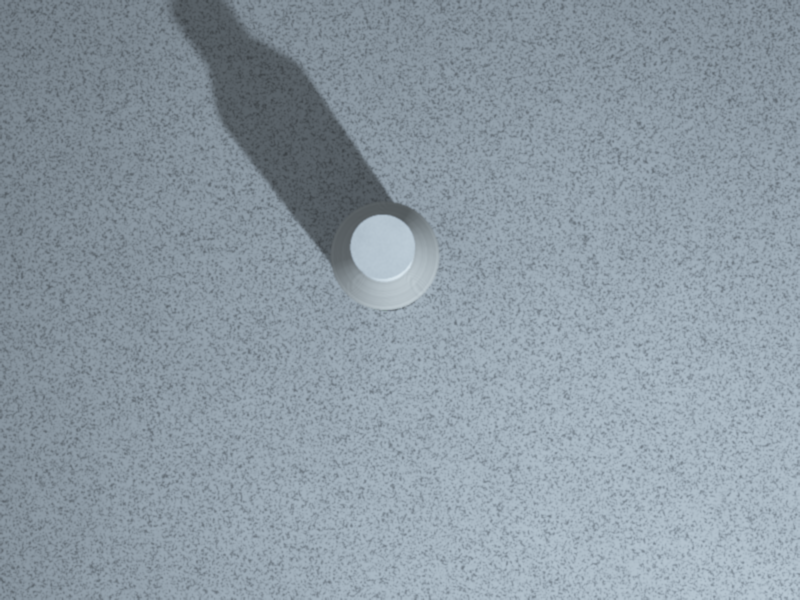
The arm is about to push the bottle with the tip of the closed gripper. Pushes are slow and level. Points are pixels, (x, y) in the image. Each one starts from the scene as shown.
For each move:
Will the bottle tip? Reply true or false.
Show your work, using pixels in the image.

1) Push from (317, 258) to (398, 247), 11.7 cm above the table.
Center of mass: (386, 261)
The push is 11.7 cm up, and the edge of the base is 2.7 cm past the center of mass.
Tipping takes table friction over about 0.2, and most tables have more.
Answer: true

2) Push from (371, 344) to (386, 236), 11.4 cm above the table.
Center of mass: (386, 261)
The push is 11.4 cm up, and the edge of the base is 2.7 cm past the center of mass.
Tipping takes table friction over about 0.2, and most tables have more.
Answer: true
